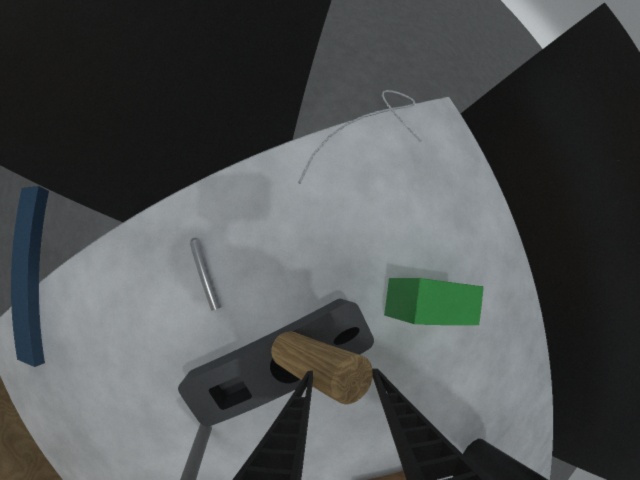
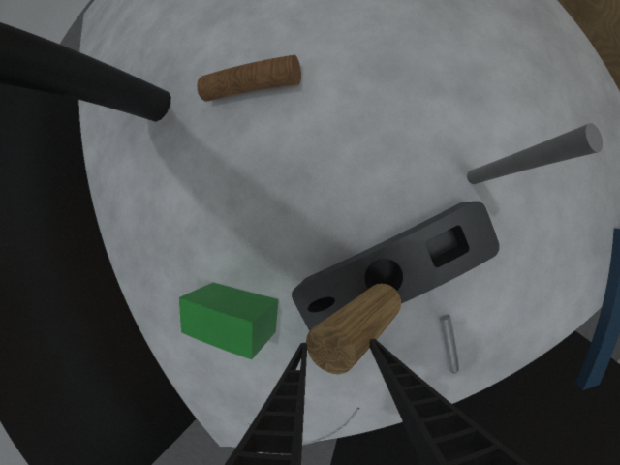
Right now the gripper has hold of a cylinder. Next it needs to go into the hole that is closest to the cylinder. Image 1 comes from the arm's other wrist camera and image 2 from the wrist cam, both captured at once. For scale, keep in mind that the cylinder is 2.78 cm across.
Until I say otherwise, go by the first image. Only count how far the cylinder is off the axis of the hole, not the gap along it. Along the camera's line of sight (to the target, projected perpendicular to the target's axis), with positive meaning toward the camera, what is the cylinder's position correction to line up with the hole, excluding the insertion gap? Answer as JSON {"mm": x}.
{"mm": -16.1}

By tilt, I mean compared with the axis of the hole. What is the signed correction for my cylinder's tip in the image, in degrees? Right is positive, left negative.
20°
